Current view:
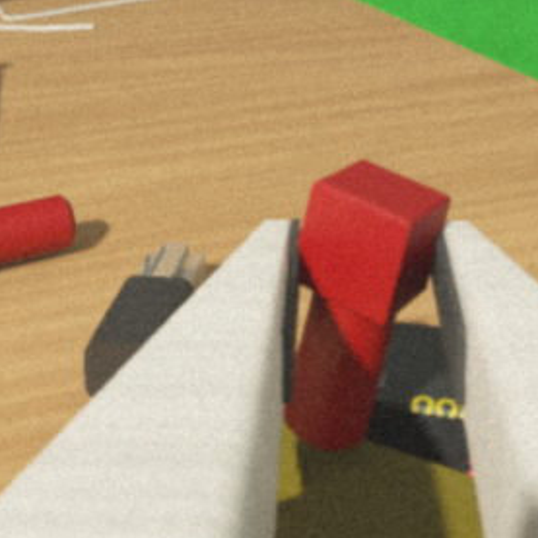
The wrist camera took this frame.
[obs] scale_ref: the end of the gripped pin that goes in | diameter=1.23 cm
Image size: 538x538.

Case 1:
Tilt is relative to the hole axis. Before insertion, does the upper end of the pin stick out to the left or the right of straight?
right

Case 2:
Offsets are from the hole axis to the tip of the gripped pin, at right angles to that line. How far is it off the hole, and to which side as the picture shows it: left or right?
7.5 mm to the right

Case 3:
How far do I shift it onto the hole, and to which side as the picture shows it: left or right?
7.5 mm to the left

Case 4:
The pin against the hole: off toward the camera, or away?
away
